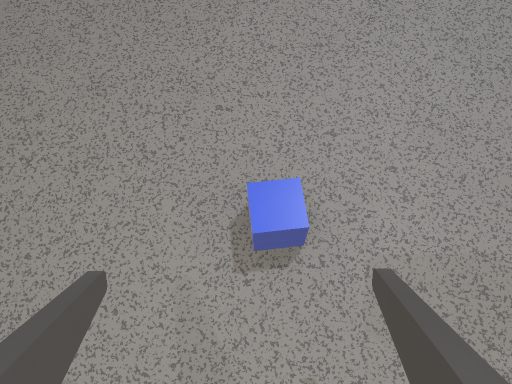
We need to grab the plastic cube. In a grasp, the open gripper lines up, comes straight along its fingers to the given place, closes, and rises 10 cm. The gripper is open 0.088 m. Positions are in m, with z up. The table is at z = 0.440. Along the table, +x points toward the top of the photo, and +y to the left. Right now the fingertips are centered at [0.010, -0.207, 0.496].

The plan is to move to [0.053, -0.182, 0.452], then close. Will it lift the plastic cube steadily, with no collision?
No

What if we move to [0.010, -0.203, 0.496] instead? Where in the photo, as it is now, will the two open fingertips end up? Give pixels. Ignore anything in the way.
[92, 278] and [358, 276]

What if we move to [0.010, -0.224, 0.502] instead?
[153, 273] and [431, 271]

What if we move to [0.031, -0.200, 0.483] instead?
[108, 233] and [337, 231]

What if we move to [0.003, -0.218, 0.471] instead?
[153, 314] and [385, 312]

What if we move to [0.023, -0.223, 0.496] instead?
[159, 240] and [414, 237]

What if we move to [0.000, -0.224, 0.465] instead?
[173, 323] and [399, 321]

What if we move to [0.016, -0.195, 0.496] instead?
[72, 259] and [332, 257]
